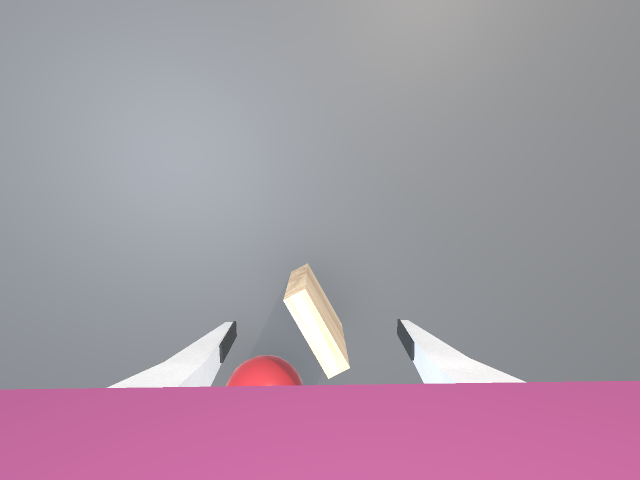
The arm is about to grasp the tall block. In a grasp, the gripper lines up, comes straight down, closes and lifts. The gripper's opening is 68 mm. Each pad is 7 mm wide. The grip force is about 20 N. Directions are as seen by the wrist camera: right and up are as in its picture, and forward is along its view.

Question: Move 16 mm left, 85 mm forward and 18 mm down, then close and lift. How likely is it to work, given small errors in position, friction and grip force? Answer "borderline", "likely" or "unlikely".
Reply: likely

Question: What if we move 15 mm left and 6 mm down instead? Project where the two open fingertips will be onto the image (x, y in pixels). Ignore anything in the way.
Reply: [202, 341] and [362, 340]

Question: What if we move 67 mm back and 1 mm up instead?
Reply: [168, 398] and [459, 394]

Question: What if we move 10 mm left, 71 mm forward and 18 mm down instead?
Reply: [247, 328] and [356, 327]

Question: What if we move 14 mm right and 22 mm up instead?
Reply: [269, 276] and [430, 275]

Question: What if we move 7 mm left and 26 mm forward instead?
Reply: [234, 315] and [371, 313]

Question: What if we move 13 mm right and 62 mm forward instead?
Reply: [283, 302] and [397, 301]

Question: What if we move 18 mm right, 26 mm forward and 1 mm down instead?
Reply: [285, 318] and [422, 316]

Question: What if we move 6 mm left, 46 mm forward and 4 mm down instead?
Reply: [245, 315] and [368, 313]
